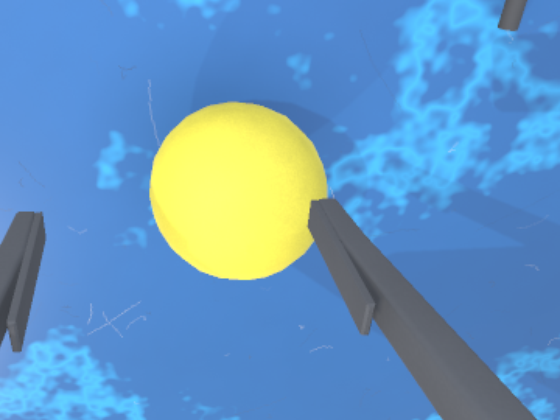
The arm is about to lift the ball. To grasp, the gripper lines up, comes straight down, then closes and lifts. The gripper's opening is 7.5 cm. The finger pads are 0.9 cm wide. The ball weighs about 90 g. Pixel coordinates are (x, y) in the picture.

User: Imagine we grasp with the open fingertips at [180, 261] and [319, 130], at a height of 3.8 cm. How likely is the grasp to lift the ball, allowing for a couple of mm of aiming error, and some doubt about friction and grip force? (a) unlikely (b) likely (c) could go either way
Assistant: b
